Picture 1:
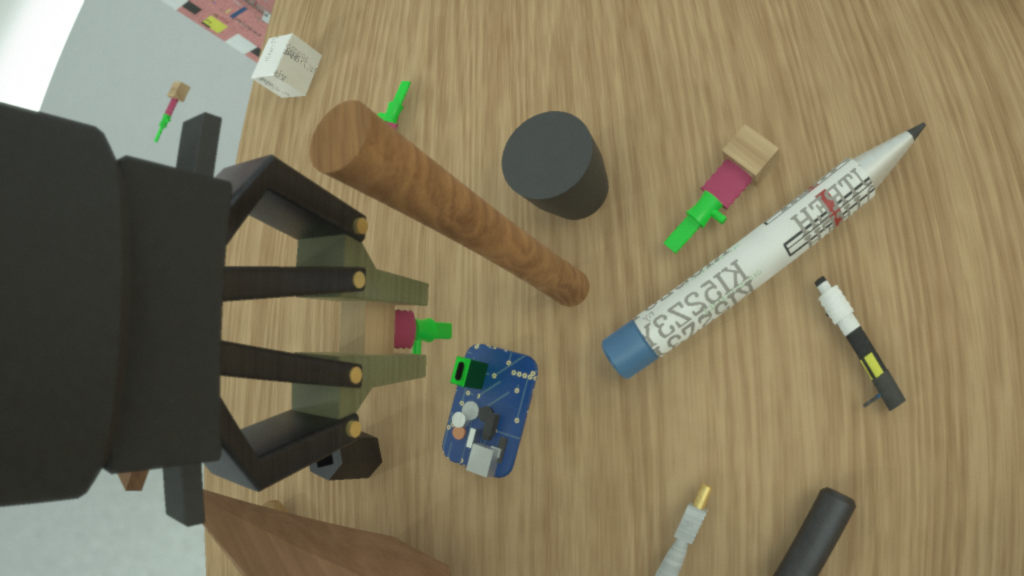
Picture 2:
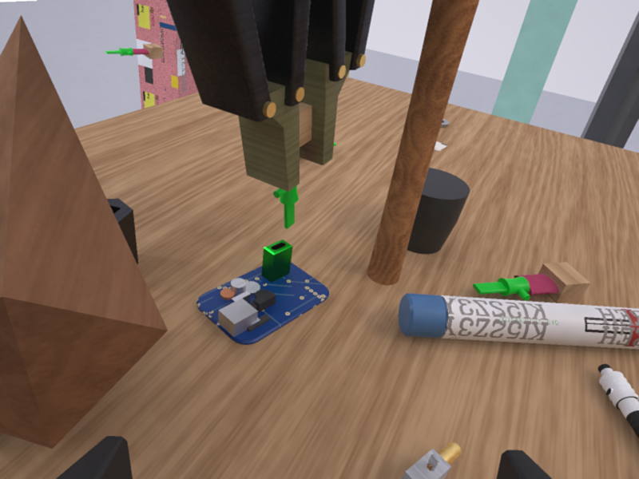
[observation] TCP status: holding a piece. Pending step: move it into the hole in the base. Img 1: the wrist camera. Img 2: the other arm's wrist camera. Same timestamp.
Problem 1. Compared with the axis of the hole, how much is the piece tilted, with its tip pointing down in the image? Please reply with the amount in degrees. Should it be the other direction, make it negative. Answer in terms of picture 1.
-8
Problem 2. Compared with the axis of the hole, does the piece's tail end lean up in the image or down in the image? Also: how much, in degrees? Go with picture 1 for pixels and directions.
8° down
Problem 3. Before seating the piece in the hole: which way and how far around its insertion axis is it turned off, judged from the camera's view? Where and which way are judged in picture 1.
counterclockwise 10°
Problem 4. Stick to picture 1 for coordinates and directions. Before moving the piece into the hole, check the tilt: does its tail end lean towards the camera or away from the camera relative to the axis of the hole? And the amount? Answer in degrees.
0°
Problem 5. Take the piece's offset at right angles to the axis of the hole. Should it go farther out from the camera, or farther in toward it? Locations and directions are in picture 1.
Farther in toward the camera, 7.7 mm.
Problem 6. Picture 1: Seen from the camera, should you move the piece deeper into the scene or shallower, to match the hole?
Shallower
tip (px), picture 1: [449, 330]
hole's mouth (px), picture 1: [459, 371]
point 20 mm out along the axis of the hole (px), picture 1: [430, 365]
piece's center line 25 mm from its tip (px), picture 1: [409, 329]
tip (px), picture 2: [289, 225]
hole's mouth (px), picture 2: [278, 246]
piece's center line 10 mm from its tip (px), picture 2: [289, 206]
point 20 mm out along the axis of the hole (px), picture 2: [282, 204]
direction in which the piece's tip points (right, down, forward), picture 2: [-0.03, 0.78, 0.63]
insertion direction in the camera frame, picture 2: [-0.13, 0.83, 0.54]
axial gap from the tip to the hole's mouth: 1.3 mm
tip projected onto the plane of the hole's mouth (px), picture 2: [289, 227]
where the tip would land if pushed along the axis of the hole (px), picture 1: [451, 331]
